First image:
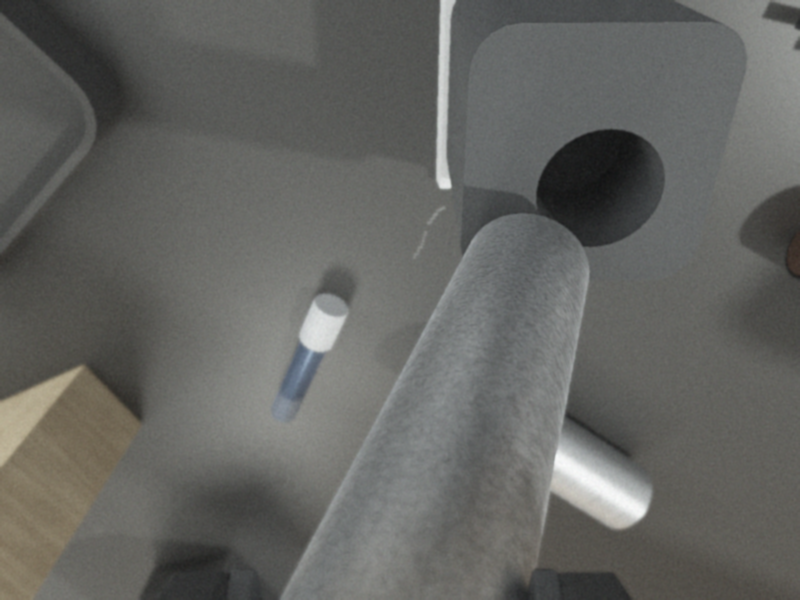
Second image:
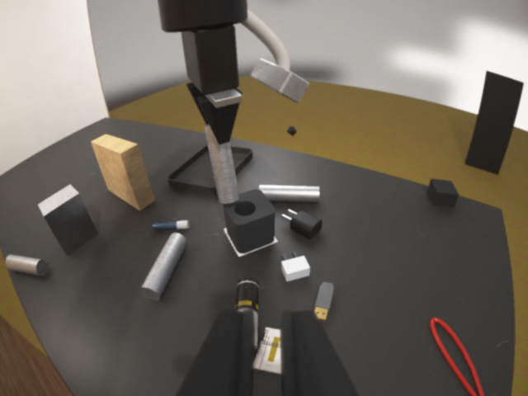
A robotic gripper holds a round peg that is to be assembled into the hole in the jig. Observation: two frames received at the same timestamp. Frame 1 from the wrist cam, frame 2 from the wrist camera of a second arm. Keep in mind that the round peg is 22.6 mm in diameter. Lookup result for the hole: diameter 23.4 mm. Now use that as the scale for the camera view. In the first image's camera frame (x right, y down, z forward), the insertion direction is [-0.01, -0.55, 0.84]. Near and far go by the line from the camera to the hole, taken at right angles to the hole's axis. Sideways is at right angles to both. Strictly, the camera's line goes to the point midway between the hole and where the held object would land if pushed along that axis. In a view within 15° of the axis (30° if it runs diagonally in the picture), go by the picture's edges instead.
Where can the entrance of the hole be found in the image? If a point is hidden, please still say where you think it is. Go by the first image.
[599, 191]

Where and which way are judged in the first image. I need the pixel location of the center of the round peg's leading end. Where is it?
[525, 270]

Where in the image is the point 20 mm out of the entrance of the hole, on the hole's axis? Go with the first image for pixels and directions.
[632, 243]

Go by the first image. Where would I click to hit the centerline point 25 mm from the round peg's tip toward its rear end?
[498, 346]

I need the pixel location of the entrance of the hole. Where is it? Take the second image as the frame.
[245, 208]

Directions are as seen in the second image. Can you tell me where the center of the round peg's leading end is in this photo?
[229, 199]

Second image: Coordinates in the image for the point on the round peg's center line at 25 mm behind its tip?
[225, 177]

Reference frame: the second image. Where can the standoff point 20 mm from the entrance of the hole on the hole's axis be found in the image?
[243, 194]

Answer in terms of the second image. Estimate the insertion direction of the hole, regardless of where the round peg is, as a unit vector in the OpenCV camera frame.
[-0.01, 0.75, 0.67]

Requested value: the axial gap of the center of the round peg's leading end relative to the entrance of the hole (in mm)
7.6

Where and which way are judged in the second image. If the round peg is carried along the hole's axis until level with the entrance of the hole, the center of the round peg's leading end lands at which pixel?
[229, 204]

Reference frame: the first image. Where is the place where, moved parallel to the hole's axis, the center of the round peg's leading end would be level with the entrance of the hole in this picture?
[519, 250]

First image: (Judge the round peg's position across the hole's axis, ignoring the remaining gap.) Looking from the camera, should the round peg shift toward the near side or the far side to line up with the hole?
Near side

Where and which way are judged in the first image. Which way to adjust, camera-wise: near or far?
Near.

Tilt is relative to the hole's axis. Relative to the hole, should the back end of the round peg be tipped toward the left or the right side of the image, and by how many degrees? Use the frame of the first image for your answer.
Toward the right side, 16 degrees

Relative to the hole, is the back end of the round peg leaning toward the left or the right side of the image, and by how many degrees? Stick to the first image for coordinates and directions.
Toward the left side, 16 degrees

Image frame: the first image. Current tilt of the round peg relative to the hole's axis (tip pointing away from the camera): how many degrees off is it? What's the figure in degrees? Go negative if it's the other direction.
10

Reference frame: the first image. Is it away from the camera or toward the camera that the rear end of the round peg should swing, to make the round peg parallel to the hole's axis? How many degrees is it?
10° away

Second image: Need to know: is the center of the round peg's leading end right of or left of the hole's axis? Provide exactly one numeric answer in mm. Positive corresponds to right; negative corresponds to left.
-15.9
